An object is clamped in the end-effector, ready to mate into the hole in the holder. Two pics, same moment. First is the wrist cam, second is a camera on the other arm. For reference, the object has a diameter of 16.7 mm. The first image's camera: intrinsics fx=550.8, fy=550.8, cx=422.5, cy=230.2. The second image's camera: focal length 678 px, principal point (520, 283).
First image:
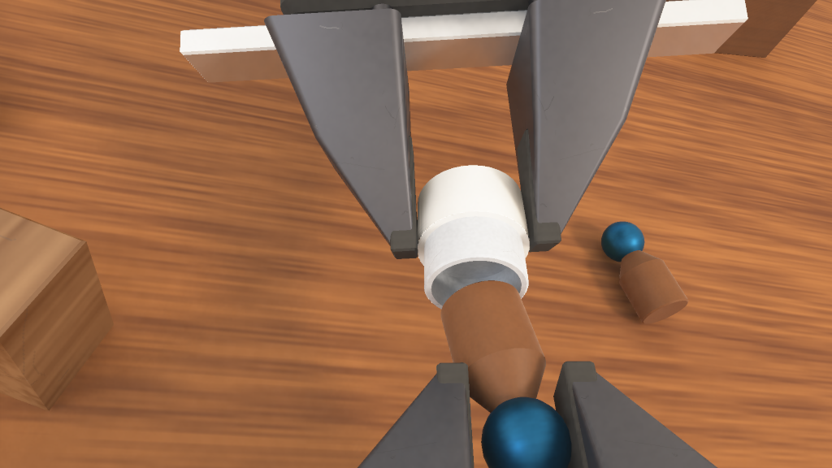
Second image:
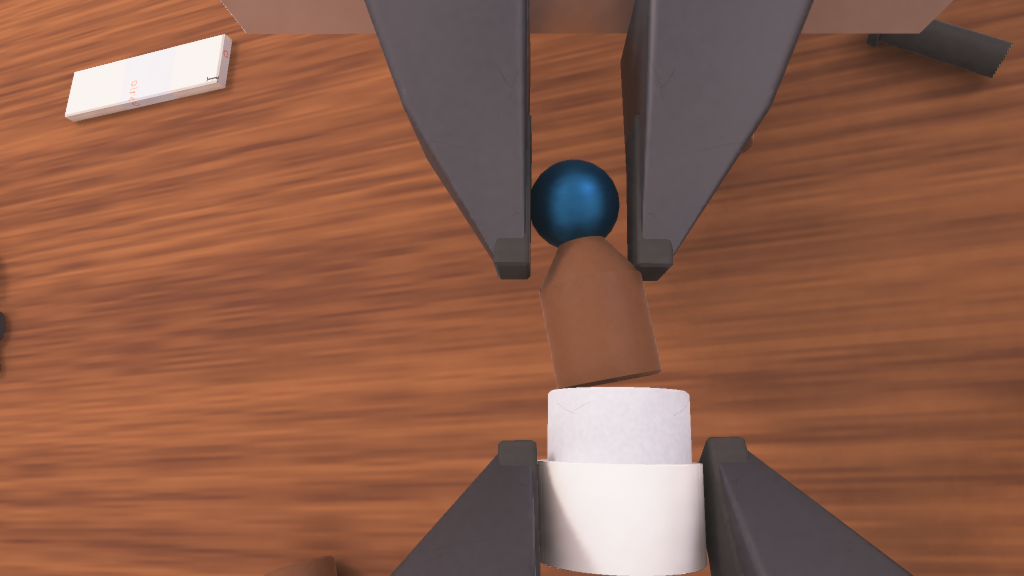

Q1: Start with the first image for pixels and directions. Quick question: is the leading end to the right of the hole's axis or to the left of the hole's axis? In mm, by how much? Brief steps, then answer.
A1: Leading end at (479, 305), hole at (476, 288)
Gap along the axis ≈ 1.7 mm
Pushed straight in, it lands at (479, 298)
Its miss has a component of 2.3 px to the right
Scale that way ≈ 4.88 px/mm
Offset = 2.3 / 4.88 = 0.5 mm
Final answer: right, 0.5 mm
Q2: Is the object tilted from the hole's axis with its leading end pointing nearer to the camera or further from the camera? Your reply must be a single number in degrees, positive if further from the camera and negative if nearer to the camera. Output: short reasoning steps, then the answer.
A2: If it were straight, the object would be seen about 56° from end-on
It's seen about 55° from end-on
Its tail end leans 56 - 55 = 1° nearer to the camera, so its leading end points further from the camera
Final answer: 1
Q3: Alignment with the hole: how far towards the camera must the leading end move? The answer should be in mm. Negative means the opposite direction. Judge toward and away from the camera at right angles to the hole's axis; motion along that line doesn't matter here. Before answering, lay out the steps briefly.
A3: The first image: leading end at (479, 305), hole at (476, 288)
The second image: leading end at (609, 382), hole at (617, 392)
Let g be the gap along the axis, d the offset away from the first image's camera, and s the offset to the right in the first image
s ≈ 0.5 mm
In the first image it looks 3.5 mm out along the axis: 0.81 g + 0.58 d = 3.5
In the second image it looks 1.5 mm out along the axis: 1.0 g - 0.07 d + 0.01 s = 1.5
Solving: g = 1.7 mm, d = 3.6 mm
Final answer: 3.6
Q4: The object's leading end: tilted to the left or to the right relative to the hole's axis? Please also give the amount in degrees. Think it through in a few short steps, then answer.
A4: Leading end at (479, 305)
30 mm back along its center line: (526, 445)
If it were straight, that would be at (491, 453)
The difference has a component of 35.5 px to the right
At about 5.95 px/mm, that's 35.5 / 5.95 = 6.0 mm
Its tail end leans asin(6.0 / 30) = 12° that way, so its leading end points to the left
Final answer: left, 12°
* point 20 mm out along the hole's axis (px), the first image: (483, 379)
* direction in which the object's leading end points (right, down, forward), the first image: [-0.19, -0.69, 0.69]
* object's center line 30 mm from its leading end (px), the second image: (573, 202)
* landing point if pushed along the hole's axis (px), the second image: (610, 393)
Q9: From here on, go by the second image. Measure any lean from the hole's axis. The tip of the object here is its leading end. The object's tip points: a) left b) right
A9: b
